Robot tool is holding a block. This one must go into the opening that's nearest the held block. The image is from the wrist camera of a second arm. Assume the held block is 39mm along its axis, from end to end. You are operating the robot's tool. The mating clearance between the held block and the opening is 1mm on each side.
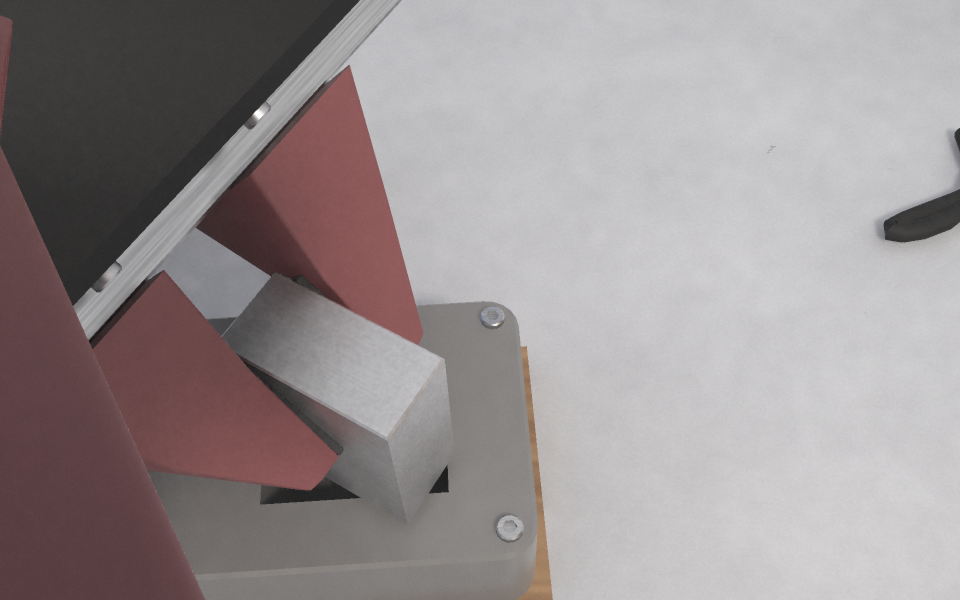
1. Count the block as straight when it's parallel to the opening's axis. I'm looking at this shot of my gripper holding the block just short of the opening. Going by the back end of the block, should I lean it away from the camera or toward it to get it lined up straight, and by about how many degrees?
Away from the camera, 3°
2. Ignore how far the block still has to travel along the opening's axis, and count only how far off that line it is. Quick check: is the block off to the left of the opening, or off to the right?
It's off to the right.
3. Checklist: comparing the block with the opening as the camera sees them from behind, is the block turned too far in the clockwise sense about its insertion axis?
Yes
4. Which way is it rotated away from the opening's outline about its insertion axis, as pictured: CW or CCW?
CW
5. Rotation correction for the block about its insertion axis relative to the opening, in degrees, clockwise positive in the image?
-34
